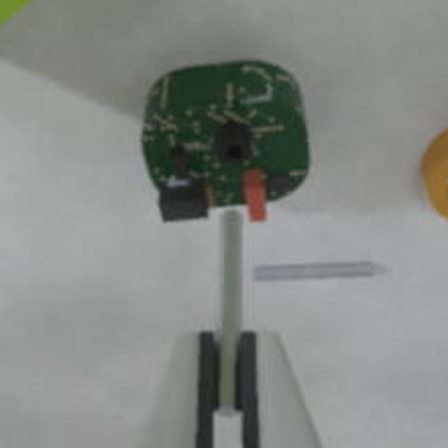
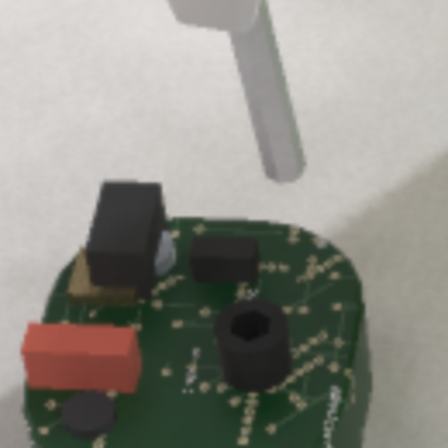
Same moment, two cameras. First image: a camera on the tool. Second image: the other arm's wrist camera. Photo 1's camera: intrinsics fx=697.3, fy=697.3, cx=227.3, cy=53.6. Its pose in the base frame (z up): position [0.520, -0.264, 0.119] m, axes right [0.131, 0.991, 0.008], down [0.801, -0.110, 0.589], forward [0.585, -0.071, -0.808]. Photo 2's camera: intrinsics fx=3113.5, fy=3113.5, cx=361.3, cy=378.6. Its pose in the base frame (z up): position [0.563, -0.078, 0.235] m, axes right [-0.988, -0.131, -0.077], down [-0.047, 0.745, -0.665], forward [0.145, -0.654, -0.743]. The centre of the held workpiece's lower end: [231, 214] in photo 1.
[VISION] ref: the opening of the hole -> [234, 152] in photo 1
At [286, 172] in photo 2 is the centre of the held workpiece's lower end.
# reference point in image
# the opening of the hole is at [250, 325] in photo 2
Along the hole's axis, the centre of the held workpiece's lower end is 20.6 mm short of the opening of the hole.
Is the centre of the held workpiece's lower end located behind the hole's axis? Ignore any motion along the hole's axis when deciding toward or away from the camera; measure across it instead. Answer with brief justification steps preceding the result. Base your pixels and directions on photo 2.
Photo 2: leading end at [286, 172], hole at [250, 325]
Photo 1: leading end at [231, 214], hole at [234, 152]
Let g be the gap along the axis, d the offset away from photo 2's camera, and s the offset to the right in photo 2
s ≈ 5.3 mm
In photo 2 it looks 13.2 mm out along the axis: 0.69 g + 0.73 d - 0.01 s = 13.2
In photo 1 it looks -0.8 mm across the axis (right is positive): -0.94 d - 0.35 s = -0.8
Solving: g = 20.4 mm, d = -1.1 mm
Answer: no
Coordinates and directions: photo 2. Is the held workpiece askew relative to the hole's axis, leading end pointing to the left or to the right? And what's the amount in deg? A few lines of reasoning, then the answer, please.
Leading end at [286, 172]
10 mm back along its center line: [265, 87]
If it were straight, that would be at [275, 91]
The difference has a component of 9.7 px to the left
At about 11.36 px/mm, that's 9.7 / 11.36 = 0.9 mm
Its tail end leans asin(0.9 / 10) = 5° that way, so its leading end points to the right
Answer: 5 deg right
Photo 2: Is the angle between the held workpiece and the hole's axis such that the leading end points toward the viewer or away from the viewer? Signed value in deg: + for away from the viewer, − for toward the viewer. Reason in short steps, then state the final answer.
If it were straight, the held workpiece would be seen about 46° from end-on
It's seen about 50° from end-on
Its tail end leans 50 - 46 = 4° away from the viewer, so its leading end points toward the viewer
Answer: -4
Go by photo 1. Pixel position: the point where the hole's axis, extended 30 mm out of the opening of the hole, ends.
[237, 280]
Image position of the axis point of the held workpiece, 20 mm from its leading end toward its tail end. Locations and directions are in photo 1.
[228, 326]
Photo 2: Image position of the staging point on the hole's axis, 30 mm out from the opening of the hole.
[215, 95]
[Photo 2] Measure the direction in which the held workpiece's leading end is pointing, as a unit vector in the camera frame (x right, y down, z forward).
[0.17, 0.70, 0.69]
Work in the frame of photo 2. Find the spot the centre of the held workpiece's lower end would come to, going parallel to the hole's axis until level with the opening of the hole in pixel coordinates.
[306, 326]
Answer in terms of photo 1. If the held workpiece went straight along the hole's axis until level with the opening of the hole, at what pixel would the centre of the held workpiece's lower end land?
[230, 132]
